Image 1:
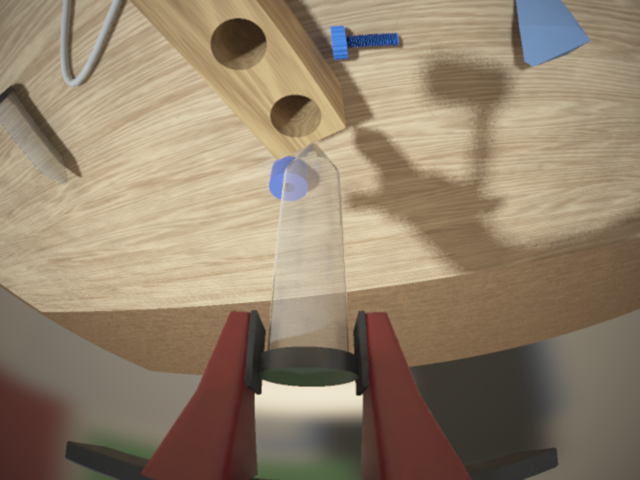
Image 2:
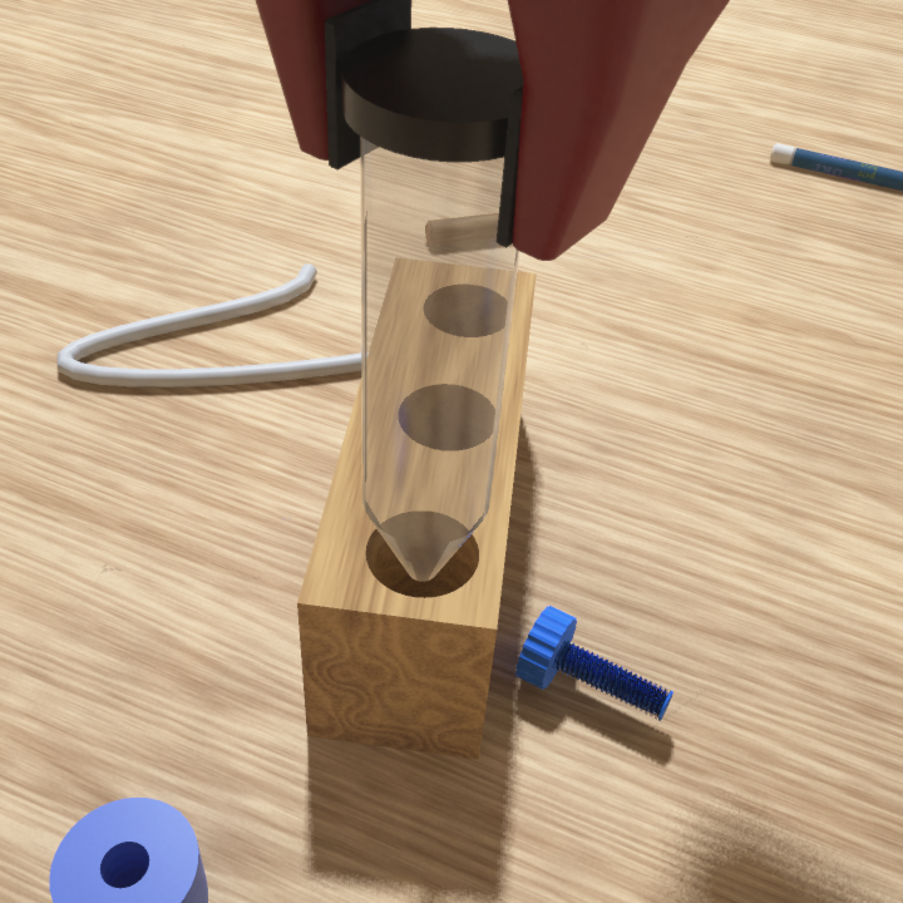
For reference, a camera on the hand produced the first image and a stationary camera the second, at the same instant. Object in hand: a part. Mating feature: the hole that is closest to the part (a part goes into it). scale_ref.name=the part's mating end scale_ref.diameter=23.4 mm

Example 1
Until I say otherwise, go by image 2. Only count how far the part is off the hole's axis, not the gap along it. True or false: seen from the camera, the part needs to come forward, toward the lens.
False
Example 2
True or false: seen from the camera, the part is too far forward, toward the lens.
True
